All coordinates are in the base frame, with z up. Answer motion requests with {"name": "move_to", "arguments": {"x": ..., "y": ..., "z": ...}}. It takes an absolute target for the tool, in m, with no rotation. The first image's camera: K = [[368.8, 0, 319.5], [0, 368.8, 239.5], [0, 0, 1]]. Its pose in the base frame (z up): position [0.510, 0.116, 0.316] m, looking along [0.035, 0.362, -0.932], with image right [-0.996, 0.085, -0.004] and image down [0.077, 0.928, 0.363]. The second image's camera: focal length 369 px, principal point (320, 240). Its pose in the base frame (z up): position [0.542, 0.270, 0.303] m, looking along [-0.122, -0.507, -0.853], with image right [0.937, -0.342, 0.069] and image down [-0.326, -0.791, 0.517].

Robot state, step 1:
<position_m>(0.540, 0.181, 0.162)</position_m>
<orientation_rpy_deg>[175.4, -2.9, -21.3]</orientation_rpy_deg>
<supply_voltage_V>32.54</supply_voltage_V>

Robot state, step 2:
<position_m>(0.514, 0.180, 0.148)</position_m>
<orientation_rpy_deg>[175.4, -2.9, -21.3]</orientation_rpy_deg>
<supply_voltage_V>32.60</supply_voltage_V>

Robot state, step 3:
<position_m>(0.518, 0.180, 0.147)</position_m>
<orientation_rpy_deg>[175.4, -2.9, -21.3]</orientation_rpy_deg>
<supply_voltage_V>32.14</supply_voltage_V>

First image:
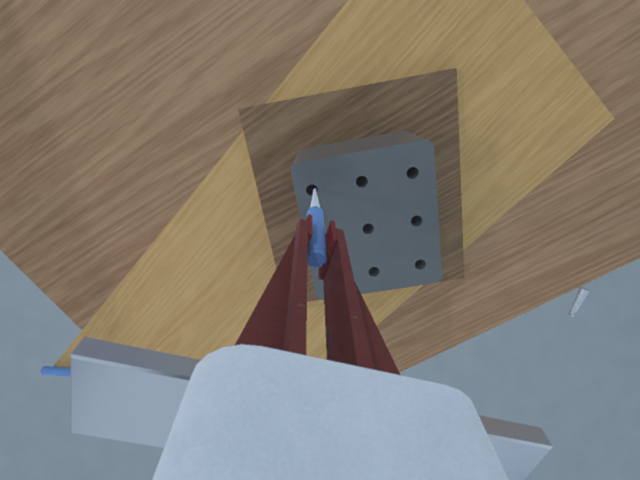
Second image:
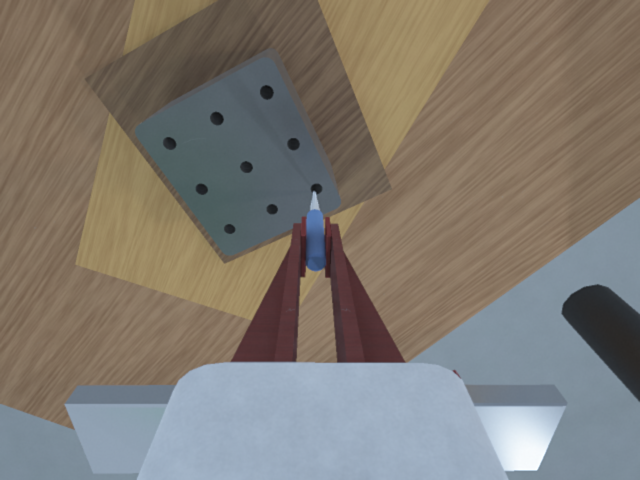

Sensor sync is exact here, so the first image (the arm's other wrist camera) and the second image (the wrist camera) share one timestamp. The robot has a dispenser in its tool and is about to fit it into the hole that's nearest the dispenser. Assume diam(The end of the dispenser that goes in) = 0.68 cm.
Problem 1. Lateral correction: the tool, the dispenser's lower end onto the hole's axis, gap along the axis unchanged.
{"name": "move_to", "arguments": {"x": 0.520, "y": 0.181, "z": 0.147}}

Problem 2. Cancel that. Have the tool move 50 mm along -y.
{"name": "move_to", "arguments": {"x": 0.518, "y": 0.130, "z": 0.147}}
